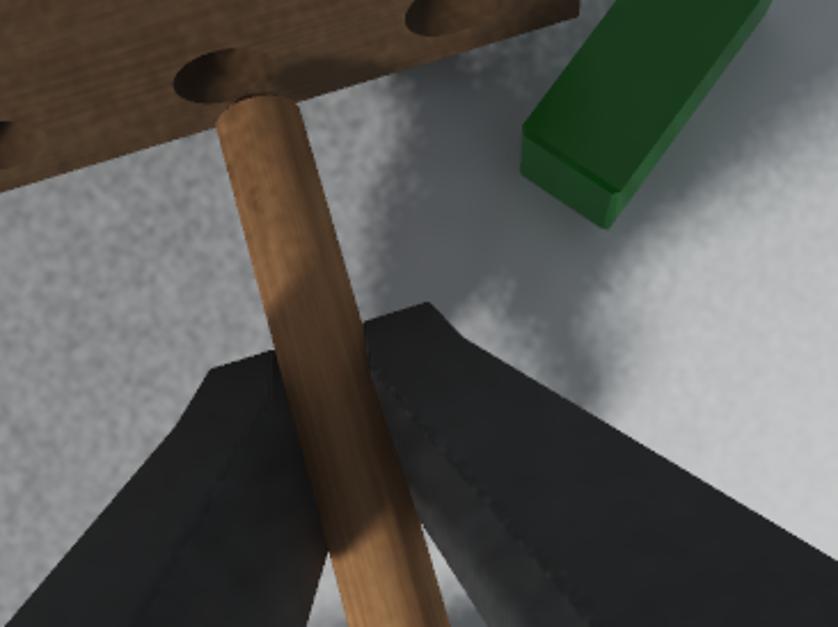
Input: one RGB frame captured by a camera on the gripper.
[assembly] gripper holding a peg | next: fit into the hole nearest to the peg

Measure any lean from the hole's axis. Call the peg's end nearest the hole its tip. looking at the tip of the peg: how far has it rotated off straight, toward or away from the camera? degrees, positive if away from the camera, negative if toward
+5°
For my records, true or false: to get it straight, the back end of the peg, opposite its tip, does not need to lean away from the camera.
False
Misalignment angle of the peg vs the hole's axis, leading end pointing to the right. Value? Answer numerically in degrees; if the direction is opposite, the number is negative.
1
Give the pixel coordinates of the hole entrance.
x=224, y=76
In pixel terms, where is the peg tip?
x=255, y=110
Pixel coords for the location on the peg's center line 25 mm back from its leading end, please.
x=307, y=294
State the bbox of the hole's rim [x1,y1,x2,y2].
[173, 48, 274, 103]
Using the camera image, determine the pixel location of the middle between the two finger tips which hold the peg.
x=344, y=410
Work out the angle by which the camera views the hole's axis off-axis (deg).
61
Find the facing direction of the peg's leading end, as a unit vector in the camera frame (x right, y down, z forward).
[-0.29, -0.92, 0.26]
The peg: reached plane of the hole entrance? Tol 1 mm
no
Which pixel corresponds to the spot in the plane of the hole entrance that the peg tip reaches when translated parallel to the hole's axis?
x=244, y=71
